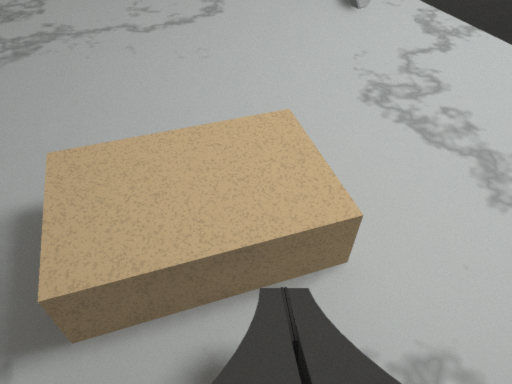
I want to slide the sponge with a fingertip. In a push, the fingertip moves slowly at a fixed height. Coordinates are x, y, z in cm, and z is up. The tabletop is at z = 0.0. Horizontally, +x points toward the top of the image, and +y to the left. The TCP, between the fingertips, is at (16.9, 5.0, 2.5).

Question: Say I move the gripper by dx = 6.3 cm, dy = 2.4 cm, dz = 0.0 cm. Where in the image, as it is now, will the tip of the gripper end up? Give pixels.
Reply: (220, 162)

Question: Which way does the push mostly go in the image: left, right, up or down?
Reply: up

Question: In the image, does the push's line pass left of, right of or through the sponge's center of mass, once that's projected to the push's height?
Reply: Right of it

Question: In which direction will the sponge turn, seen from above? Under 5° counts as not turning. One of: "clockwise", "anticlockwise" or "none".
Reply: anticlockwise

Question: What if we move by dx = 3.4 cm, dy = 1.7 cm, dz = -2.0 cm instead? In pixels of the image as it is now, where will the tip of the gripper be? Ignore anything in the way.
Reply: (234, 247)

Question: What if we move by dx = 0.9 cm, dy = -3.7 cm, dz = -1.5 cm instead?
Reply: (384, 298)
